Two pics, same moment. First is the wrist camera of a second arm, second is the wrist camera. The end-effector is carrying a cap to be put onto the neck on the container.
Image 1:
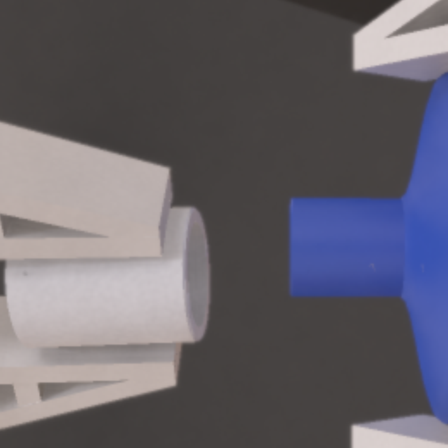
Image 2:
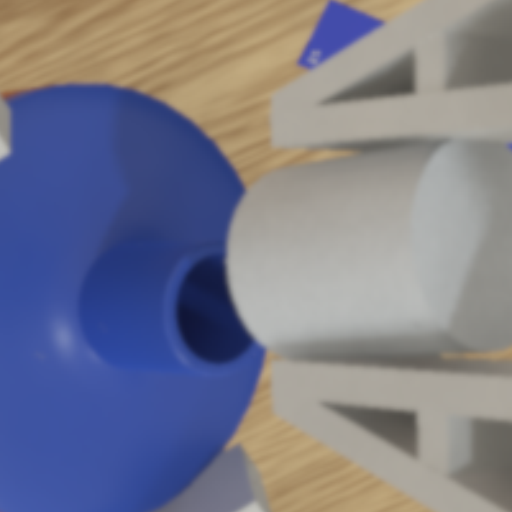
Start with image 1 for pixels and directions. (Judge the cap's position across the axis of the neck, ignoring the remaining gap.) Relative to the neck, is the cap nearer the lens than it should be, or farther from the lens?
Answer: Farther
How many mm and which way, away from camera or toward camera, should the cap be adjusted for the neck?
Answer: 2 mm toward the camera.
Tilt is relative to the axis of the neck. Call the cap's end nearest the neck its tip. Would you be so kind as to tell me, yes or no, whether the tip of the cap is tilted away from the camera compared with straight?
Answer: No
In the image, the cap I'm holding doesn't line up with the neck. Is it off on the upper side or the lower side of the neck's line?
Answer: lower
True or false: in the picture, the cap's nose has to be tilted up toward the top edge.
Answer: False
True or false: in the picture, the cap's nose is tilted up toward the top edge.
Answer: True
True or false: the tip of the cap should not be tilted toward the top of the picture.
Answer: True
